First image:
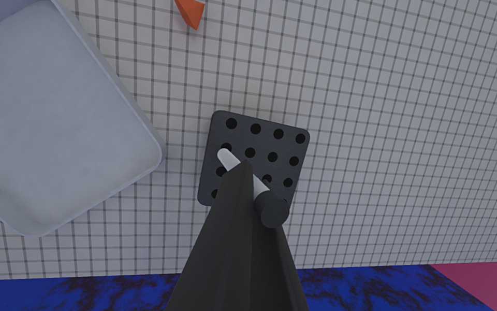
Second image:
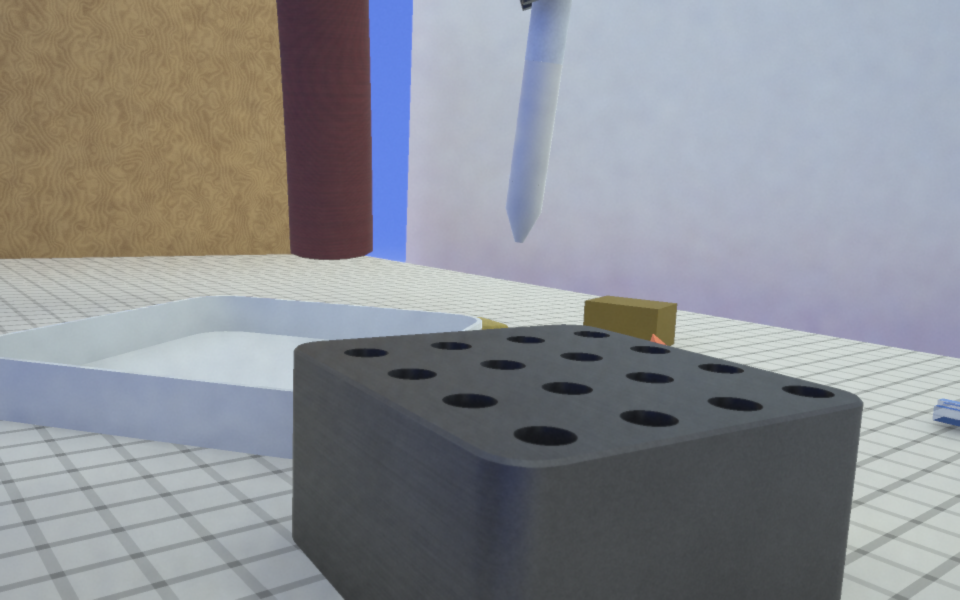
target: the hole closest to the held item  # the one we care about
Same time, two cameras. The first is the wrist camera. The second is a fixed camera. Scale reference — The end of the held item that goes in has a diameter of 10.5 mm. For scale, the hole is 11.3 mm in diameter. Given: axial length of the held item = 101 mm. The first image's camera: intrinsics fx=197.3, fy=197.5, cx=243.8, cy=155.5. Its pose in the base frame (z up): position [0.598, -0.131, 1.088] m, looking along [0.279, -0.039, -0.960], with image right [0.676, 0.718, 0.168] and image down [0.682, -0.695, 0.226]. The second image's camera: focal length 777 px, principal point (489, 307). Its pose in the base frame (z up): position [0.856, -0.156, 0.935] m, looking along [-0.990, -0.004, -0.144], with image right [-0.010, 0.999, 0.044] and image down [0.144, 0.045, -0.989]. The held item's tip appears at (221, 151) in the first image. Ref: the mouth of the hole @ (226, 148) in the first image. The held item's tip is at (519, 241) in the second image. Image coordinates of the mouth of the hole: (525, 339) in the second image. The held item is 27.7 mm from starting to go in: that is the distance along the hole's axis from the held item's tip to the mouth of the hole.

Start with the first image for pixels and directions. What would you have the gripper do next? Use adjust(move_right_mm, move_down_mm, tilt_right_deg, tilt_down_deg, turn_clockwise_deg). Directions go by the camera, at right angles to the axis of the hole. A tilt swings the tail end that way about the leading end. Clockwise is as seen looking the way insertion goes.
adjust(6.5, 2.3, -9, -2, 0)
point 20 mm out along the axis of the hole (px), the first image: (228, 152)
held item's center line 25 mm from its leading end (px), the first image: (228, 159)
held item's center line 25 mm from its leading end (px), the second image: (530, 155)
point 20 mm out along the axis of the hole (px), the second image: (529, 270)
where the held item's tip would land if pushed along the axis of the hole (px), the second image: (514, 335)
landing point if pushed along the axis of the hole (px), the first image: (219, 146)
